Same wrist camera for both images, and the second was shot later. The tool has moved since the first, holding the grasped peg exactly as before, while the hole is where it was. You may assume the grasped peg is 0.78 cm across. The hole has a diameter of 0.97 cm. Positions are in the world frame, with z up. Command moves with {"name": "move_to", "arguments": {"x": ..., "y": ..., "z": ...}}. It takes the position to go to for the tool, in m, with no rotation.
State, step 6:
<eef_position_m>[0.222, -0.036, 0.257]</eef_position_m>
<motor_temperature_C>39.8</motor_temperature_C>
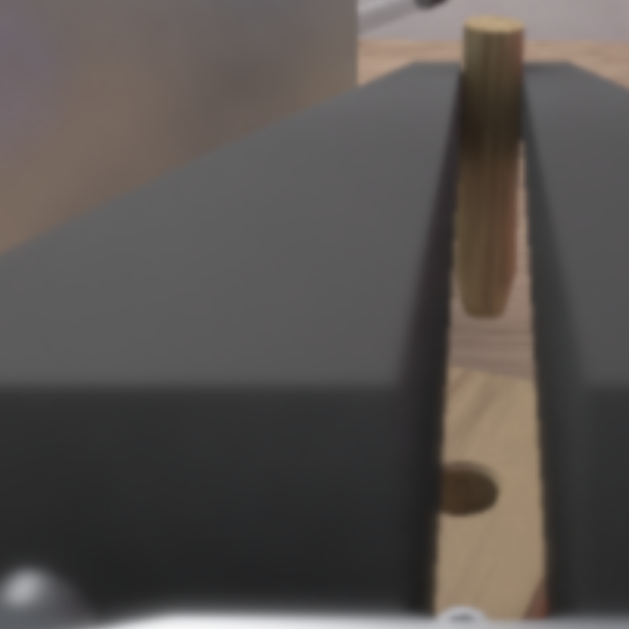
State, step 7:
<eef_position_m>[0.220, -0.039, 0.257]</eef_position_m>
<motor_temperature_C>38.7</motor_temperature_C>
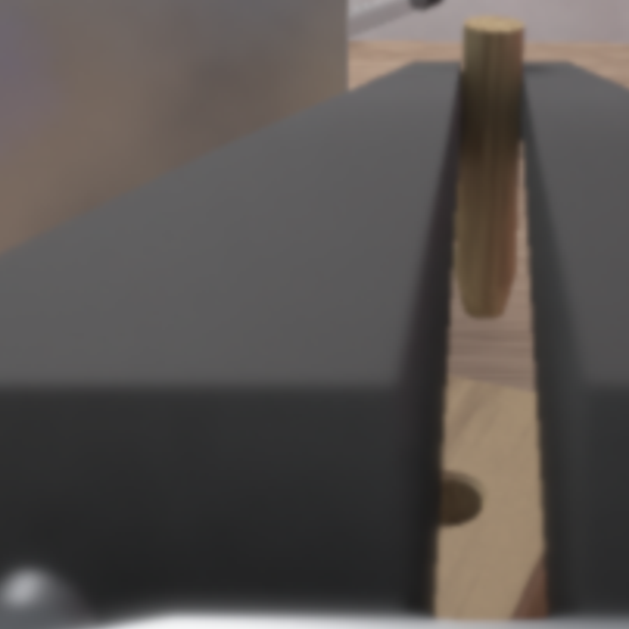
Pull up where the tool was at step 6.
[0.222, -0.036, 0.257]
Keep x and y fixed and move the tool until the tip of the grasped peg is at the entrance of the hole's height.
{"name": "move_to", "arguments": {"x": 0.220, "y": -0.039, "z": 0.235}}
